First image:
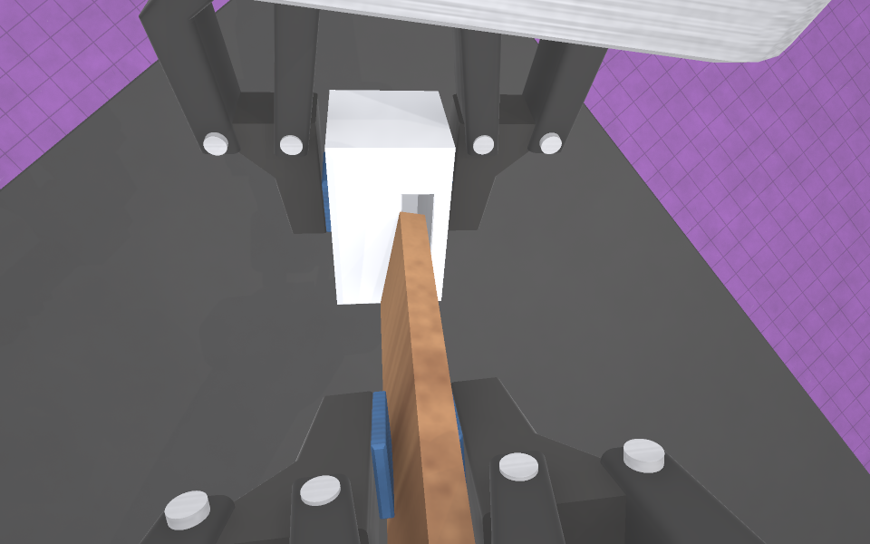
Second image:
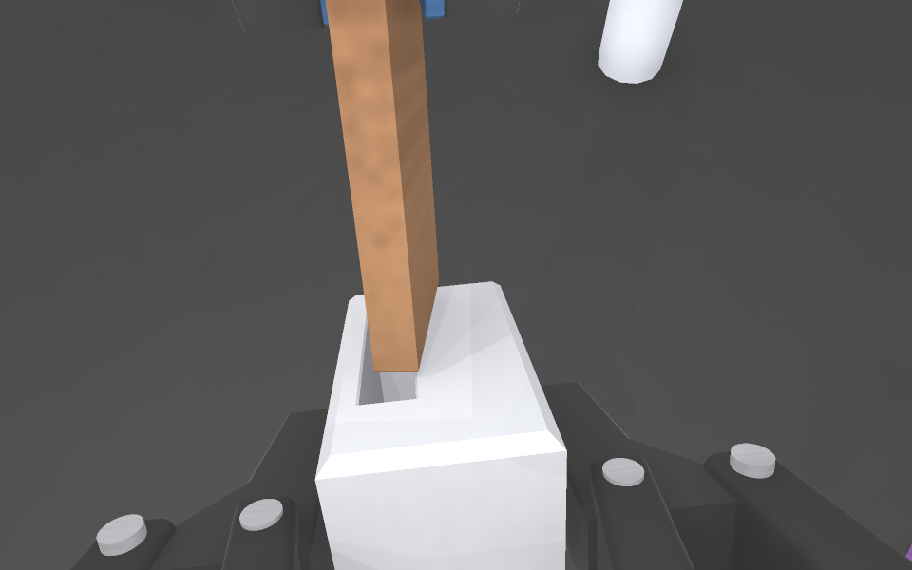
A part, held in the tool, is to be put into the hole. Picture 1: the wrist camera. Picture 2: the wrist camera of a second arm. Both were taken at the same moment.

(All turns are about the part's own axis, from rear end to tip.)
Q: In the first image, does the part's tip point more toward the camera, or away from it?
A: away

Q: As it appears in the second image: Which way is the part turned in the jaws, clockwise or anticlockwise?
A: clockwise
